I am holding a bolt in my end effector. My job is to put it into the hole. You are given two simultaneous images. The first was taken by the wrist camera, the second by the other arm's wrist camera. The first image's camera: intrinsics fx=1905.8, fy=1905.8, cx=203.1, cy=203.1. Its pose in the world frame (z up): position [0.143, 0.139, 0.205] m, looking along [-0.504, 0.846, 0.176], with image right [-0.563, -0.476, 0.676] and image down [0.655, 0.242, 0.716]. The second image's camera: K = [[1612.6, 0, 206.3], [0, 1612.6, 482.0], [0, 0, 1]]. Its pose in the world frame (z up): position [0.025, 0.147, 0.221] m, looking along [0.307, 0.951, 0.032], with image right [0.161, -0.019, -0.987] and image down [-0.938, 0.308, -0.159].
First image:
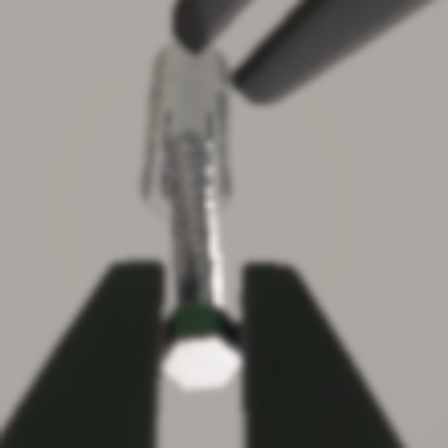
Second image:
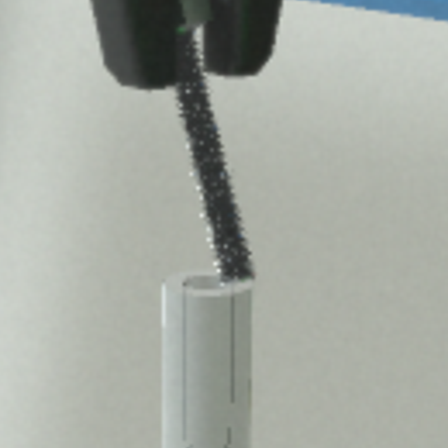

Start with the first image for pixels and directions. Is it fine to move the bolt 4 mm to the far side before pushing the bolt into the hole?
No. Swing the bolt's rear end 4° left and 18° to the near side, pivoting on its tip. Then make that move, and push it straight in.
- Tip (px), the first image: (188, 145)
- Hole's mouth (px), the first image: (186, 186)
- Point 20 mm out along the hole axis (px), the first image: (181, 317)
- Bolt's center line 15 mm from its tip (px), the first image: (197, 298)
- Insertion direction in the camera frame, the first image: [0.01, -0.41, 0.91]
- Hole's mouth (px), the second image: (207, 282)
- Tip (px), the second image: (238, 281)
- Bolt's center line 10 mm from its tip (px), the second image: (204, 141)
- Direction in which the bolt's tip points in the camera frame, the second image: [0.25, 0.95, 0.20]
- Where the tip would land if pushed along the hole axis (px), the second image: (238, 294)
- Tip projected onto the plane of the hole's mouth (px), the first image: (188, 140)
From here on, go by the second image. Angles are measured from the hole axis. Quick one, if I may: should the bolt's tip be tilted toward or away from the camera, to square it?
Away
